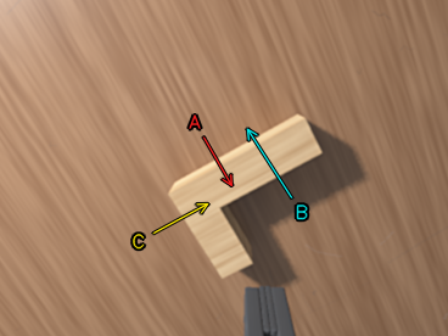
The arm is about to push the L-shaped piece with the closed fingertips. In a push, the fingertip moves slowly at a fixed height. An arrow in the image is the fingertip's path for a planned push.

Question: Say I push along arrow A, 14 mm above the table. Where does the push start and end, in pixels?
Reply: From (203, 137) to (231, 185)

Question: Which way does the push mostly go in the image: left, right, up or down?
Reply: down

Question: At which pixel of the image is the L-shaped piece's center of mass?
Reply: (236, 190)

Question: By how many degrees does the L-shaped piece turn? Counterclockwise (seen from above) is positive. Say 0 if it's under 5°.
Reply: 0
